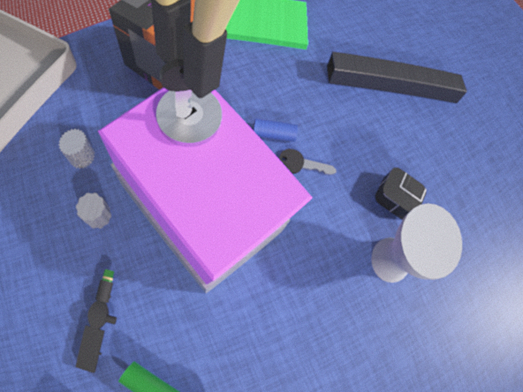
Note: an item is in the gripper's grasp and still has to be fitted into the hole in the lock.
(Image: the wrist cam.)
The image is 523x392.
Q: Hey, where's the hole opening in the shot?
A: x=189, y=112
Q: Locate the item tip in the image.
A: x=183, y=115
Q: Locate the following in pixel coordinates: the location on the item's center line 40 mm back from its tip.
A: x=183, y=65
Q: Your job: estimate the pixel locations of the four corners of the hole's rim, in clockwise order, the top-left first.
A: x=180, y=114, x=193, y=106, x=197, y=110, x=185, y=119
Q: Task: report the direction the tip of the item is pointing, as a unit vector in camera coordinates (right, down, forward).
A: [0.00, 0.35, 0.94]
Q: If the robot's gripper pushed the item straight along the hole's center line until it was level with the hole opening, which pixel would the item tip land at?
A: x=183, y=116
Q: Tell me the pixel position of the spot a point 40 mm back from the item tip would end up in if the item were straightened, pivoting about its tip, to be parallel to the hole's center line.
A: x=183, y=65
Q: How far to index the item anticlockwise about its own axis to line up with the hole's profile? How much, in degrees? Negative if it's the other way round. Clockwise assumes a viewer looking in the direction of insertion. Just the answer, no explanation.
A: +27.4
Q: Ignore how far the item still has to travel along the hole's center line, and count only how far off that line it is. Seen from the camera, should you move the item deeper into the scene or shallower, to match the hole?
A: Deeper
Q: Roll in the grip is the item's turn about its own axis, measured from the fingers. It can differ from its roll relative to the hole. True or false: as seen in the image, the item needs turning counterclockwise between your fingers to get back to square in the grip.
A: True
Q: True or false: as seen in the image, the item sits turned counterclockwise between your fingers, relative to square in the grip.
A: False
